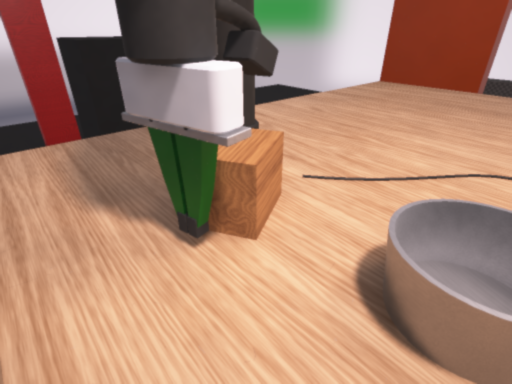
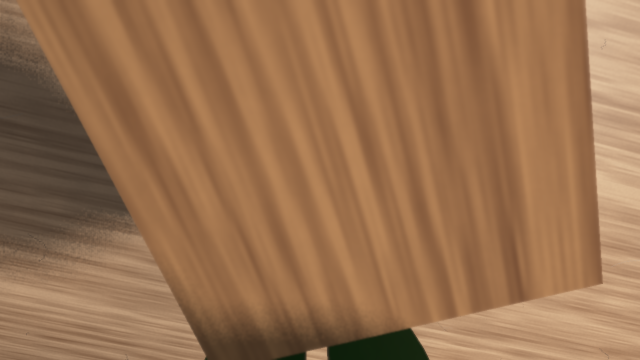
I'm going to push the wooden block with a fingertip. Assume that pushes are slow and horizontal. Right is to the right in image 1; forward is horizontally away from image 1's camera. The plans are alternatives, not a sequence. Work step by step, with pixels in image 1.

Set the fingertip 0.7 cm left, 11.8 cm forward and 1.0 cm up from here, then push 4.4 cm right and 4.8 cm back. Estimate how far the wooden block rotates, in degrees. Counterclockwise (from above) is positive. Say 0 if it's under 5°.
Center of mass: (241, 177)
Path: (206, 163) to (242, 182)
Looking along the push, its line passes 1.1 cm left of the center of mass.
Pushing on the left turns it clockwise.
Answer: -33

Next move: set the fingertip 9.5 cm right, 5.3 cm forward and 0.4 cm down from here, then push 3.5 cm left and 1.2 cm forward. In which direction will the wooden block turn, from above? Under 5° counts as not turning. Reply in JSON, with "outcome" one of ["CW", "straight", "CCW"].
Center of mass: (241, 177)
Path: (299, 201) to (263, 195)
Looking along the push, its line passes 1.7 cm right of the center of mass.
Pushing on the right turns it counterclockwise.
Answer: {"outcome": "CCW"}
